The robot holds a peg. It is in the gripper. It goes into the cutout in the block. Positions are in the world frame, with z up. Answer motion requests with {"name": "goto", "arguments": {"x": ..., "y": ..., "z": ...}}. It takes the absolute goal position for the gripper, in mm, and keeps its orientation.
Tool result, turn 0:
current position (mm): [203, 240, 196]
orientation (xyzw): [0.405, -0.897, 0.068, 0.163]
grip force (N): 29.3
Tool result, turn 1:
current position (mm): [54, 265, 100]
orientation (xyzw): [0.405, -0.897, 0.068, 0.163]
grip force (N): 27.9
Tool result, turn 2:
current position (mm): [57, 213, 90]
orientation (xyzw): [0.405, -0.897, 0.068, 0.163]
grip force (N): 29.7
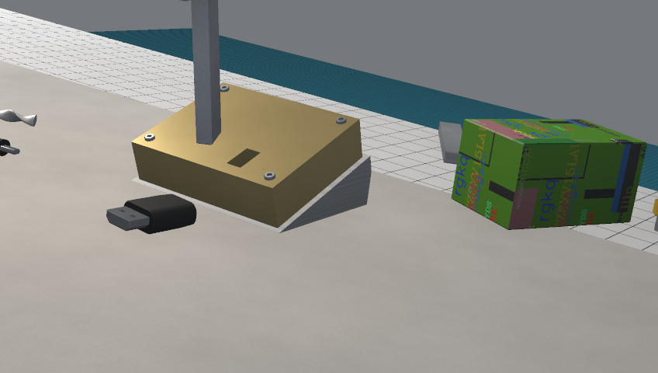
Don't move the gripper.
{"name": "goto", "arguments": {"x": 57, "y": 213, "z": 90}}
